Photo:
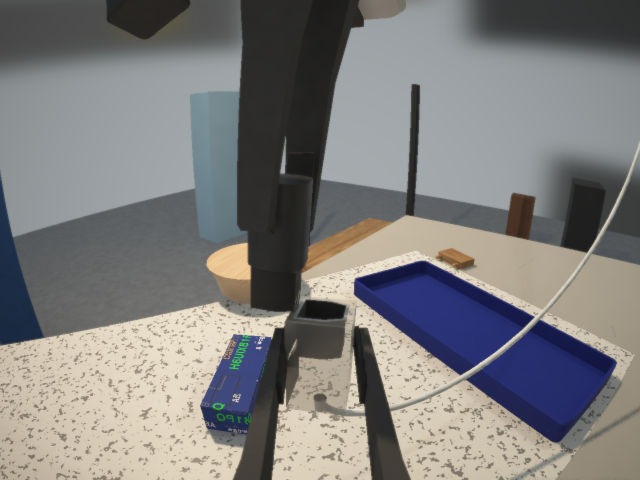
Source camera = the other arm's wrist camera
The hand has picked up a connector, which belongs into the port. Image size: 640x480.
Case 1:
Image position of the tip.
[277, 301]

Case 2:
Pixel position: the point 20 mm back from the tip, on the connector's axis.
[278, 245]

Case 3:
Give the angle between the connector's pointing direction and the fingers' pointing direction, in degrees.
16 deg

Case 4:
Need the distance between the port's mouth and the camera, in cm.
11.7 cm

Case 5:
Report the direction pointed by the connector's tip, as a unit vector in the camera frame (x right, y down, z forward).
[-0.07, 0.96, 0.29]

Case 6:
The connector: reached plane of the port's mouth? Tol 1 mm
yes

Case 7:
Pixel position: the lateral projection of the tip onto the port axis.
[323, 307]

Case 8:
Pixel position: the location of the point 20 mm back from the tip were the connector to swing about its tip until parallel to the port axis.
[276, 244]

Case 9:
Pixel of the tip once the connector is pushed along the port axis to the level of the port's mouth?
[277, 304]

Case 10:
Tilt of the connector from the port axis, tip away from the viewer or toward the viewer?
away

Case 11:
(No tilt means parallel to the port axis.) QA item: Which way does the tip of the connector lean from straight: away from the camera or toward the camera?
The tip leans 4° away from the camera.

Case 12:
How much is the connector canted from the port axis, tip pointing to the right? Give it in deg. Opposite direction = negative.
-3

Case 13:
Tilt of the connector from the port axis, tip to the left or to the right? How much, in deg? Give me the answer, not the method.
left, 3 deg

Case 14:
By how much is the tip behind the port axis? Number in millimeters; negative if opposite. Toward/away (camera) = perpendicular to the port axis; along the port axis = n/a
+4

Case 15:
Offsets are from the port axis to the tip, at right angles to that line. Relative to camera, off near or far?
Far
